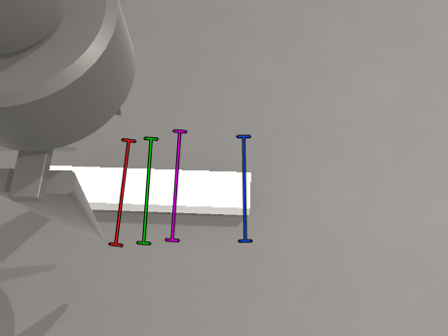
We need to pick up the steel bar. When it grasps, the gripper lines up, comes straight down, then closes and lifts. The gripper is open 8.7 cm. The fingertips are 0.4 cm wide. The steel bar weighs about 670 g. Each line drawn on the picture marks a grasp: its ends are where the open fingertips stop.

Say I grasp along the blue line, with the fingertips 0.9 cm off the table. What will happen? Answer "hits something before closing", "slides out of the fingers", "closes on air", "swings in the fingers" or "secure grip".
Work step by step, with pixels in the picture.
Open fingertips: [243, 136] and [245, 241]
Way in: clear.
The fingers overlap it by 0.9 cm from their tips.
Width at the pads: 2.8 cm
Once gripped, the pads press on it head-on.
Weight: about 670 g
Center of mass: [147, 190], 7.6 cm horizontally from the middle of where it's gripped
That's more twist than the pads can resist.
Answer: swings in the fingers
